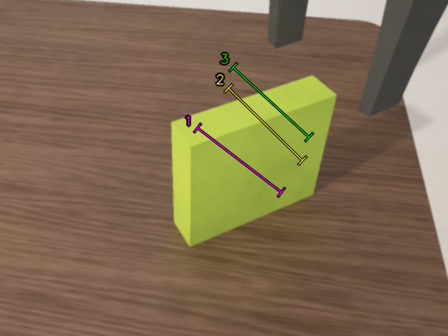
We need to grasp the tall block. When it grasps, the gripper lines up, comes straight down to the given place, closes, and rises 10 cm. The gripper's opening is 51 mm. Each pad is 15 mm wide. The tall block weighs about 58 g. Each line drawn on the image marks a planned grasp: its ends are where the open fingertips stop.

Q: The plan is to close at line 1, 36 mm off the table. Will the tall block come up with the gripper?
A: Yes.
